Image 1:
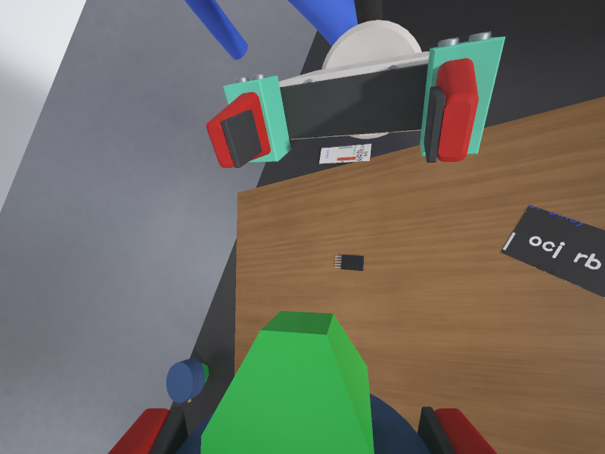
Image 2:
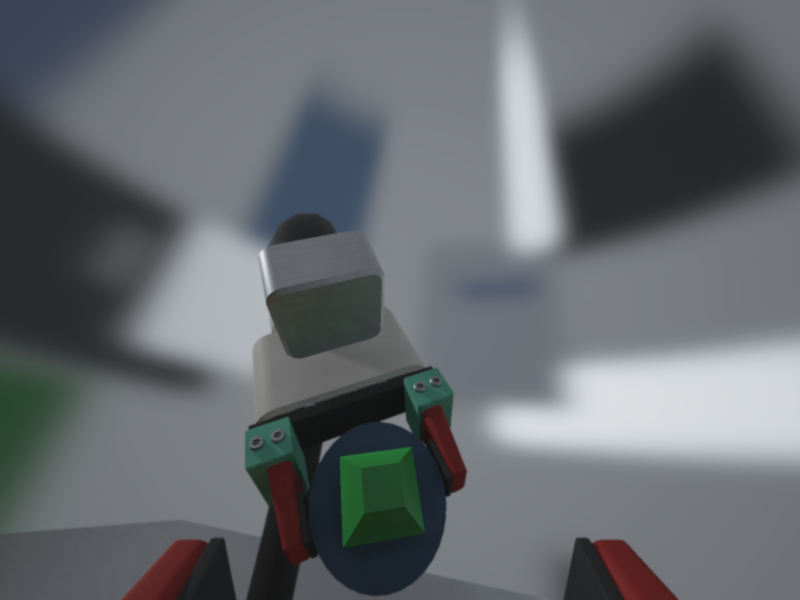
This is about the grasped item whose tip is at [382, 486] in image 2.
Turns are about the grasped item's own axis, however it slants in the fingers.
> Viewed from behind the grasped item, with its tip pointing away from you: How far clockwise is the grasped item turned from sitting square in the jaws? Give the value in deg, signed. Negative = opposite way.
-12.6
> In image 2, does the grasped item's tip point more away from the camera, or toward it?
Toward
